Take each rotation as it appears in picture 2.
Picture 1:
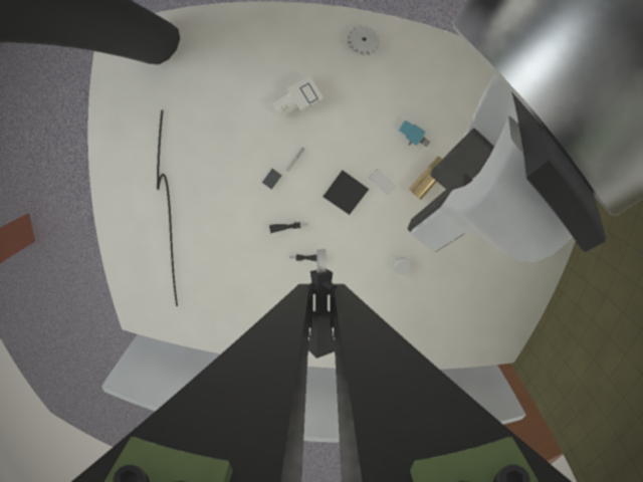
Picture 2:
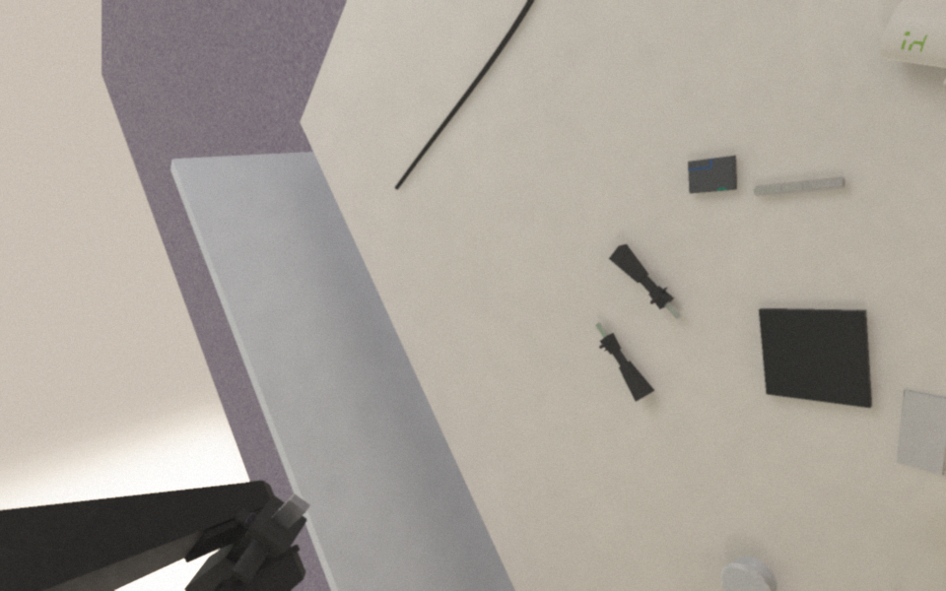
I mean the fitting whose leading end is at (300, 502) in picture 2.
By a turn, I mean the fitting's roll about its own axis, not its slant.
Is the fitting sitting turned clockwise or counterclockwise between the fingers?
Counterclockwise

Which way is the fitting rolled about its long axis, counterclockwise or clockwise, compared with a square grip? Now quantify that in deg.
32.0 degrees counterclockwise
